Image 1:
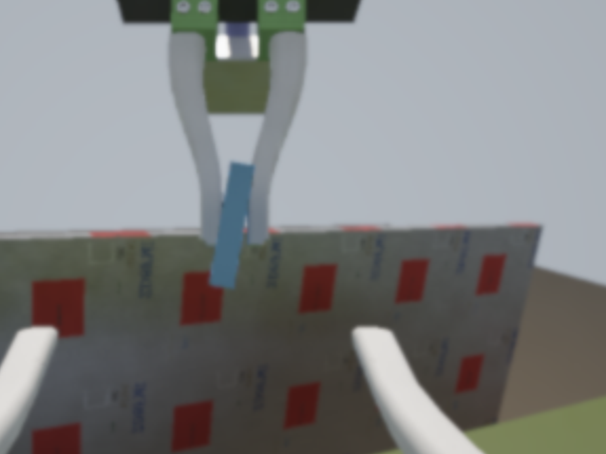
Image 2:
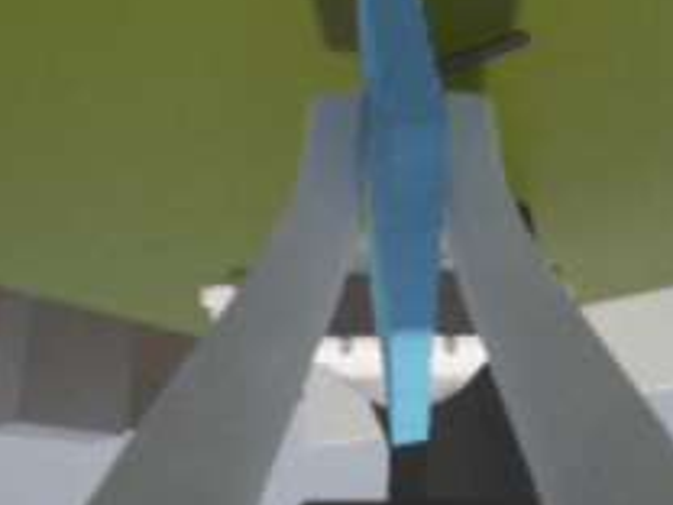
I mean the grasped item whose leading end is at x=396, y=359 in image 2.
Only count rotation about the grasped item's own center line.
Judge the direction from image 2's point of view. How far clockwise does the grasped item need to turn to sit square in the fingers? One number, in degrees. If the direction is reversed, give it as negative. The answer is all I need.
9
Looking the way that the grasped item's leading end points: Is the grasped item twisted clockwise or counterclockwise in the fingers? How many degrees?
Counterclockwise, 9°
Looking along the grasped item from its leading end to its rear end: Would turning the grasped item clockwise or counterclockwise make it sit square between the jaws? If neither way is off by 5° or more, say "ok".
Counterclockwise
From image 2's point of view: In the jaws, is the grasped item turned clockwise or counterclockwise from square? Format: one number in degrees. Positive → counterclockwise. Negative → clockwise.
9
